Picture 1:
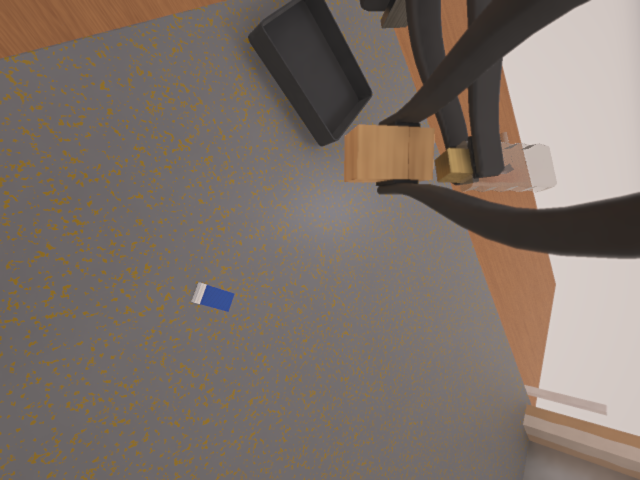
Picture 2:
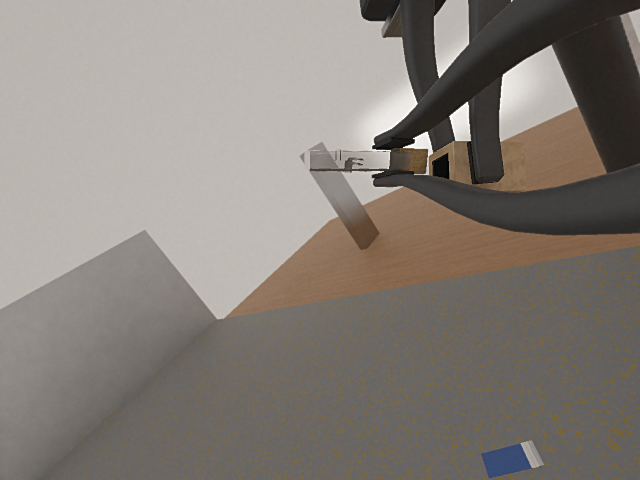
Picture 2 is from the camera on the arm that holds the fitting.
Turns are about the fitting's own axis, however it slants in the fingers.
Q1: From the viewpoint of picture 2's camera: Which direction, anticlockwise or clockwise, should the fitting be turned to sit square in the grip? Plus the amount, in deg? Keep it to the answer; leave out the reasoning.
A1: anticlockwise, 10°
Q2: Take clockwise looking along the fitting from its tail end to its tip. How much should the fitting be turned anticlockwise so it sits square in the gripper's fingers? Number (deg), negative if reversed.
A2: +10
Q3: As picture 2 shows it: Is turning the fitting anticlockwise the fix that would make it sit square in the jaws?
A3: yes
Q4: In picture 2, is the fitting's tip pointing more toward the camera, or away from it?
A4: away
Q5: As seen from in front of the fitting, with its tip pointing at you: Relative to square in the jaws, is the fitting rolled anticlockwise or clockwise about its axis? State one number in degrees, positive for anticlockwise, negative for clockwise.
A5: +10
